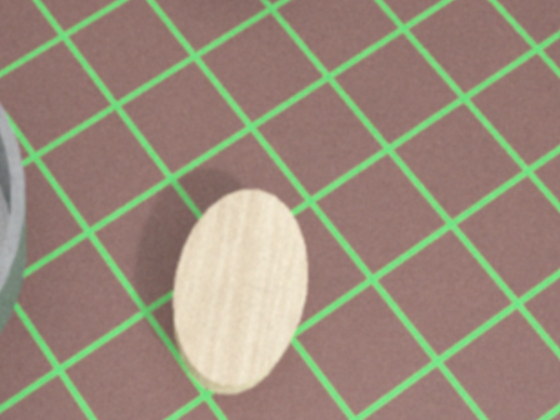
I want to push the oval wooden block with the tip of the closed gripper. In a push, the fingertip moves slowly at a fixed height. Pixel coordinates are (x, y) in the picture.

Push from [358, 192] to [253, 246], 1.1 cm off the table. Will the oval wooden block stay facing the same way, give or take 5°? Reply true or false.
false
